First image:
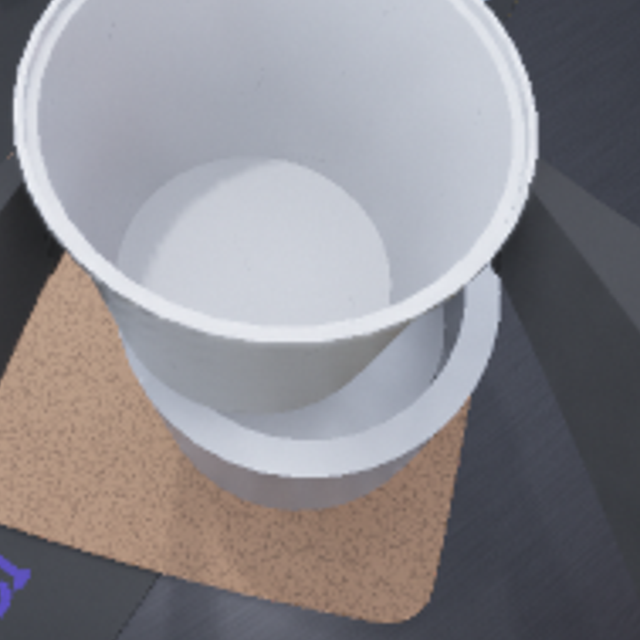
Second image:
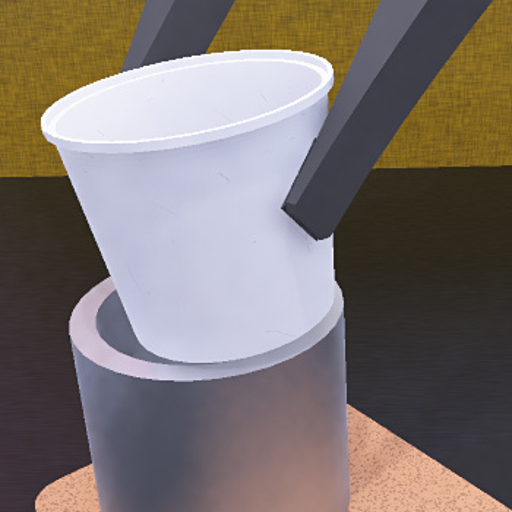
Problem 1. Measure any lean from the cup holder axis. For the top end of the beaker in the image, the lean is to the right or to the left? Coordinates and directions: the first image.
right
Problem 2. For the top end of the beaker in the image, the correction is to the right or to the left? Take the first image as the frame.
left
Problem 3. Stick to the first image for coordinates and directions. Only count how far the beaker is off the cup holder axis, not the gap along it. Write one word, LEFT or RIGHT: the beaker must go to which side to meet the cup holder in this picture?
RIGHT
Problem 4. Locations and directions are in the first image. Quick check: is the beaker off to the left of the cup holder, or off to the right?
It's off to the left.
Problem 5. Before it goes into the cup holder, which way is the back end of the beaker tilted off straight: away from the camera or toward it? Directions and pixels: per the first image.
The back end is tilted 4° away from the camera.
